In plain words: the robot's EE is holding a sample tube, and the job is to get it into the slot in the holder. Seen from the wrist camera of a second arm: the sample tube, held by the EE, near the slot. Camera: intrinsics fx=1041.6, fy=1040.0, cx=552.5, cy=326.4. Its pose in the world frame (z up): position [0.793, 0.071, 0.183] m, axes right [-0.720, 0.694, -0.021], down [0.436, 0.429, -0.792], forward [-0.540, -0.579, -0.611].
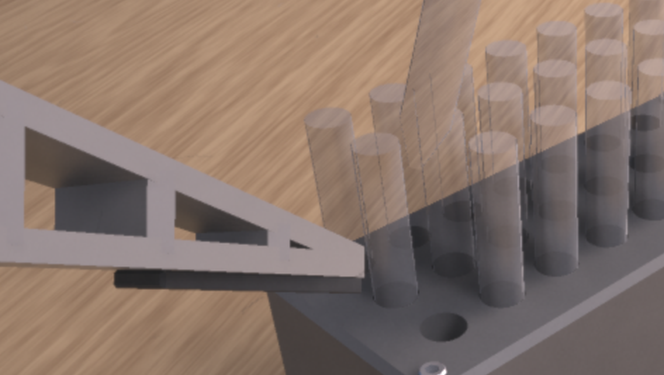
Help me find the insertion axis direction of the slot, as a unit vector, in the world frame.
[0.00, 0.00, -1.00]
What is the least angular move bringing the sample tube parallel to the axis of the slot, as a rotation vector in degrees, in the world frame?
[3, 20, 0]
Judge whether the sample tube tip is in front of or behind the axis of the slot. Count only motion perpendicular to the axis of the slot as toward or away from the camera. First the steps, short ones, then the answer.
Leading end at x=415, y=166, slot at x=443, y=327
Gap along the axis ≈ 38.6 mm
Pushed straight in, it lands at x=434, y=333
Its miss has a component of 5.0 px toward the viewer
Scale that way ≈ 2.94 px/mm
Offset = 5.0 / 2.94 = 1.7 mm
Final answer: in front
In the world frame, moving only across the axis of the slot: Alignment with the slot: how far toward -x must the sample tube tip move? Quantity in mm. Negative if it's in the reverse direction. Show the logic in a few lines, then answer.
Move to the right ≈ 2.0 mm, along [-0.82, 0.58, 0.00]
Move away from the viewer ≈ 1.7 mm, along [-0.58, -0.82, 0.00]
x: 2.0 × -0.82 + 1.7 × -0.58 = -2.6 mm
Final answer: 2.6
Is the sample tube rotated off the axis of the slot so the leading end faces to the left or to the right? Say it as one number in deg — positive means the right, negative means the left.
-18
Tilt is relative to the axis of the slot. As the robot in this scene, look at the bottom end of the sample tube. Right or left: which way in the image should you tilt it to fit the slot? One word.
right
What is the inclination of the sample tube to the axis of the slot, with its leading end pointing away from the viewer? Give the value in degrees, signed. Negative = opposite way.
-9
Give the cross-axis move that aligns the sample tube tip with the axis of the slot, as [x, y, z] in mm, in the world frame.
[-2.6, -0.3, 0.0]
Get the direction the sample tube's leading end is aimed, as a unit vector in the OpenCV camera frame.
[-0.26, 0.87, 0.42]
